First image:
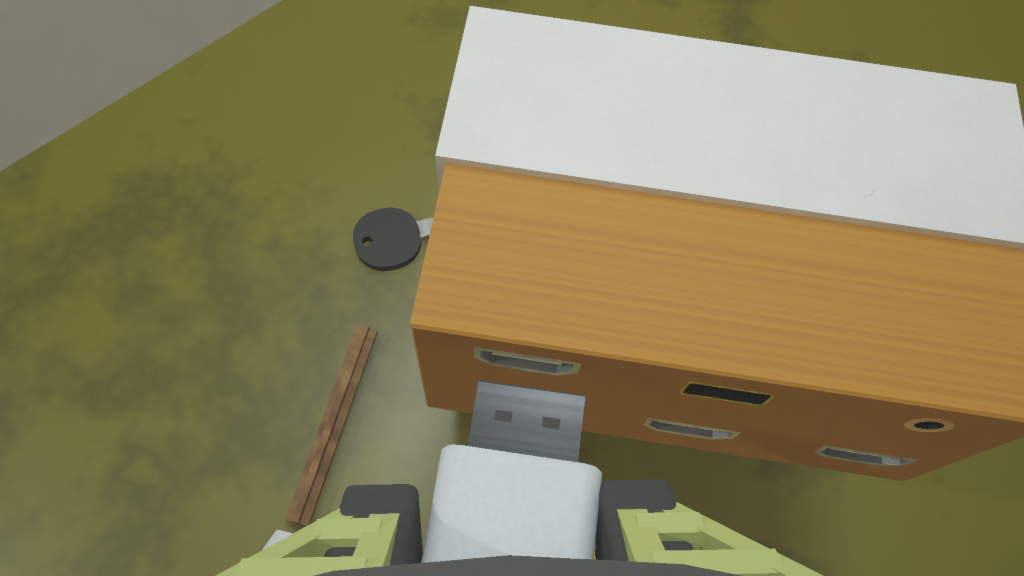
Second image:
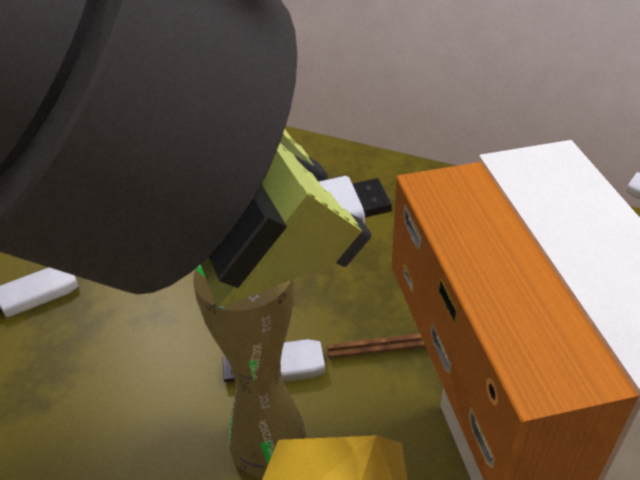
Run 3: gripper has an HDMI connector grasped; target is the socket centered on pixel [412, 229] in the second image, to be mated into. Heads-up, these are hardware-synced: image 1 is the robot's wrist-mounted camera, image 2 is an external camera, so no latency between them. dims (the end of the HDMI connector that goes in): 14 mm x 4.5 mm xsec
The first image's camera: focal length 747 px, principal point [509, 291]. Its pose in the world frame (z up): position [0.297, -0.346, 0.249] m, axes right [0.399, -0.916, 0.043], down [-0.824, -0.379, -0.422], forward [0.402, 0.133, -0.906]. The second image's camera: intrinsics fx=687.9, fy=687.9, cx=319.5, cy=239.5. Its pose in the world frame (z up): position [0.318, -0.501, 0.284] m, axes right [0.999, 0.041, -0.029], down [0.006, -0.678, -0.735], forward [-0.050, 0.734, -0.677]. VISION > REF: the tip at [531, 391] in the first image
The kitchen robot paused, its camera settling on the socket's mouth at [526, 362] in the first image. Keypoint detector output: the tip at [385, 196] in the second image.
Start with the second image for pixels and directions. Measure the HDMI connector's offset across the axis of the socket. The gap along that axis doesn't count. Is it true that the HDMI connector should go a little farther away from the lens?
Yes
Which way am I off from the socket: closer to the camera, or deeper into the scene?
Closer to the camera.
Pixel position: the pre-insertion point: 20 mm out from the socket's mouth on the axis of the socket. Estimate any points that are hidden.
[351, 240]
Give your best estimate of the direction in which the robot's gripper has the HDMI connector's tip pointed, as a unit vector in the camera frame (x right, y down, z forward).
[0.97, -0.22, 0.10]
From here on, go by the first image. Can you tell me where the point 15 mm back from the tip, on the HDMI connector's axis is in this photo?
[515, 507]
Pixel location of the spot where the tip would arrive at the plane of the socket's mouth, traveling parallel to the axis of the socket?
[541, 324]
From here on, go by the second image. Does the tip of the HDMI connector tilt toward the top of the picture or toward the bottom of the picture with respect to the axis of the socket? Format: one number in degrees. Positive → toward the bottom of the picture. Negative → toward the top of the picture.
-3
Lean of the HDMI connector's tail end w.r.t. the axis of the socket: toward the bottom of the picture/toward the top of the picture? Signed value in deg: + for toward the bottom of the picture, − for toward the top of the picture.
3
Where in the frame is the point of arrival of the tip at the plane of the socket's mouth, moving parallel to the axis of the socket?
[416, 191]
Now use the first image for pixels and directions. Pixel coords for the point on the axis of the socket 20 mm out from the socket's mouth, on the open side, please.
[507, 490]
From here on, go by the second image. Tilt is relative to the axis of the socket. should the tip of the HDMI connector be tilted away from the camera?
yes
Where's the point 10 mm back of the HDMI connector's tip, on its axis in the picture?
[353, 203]
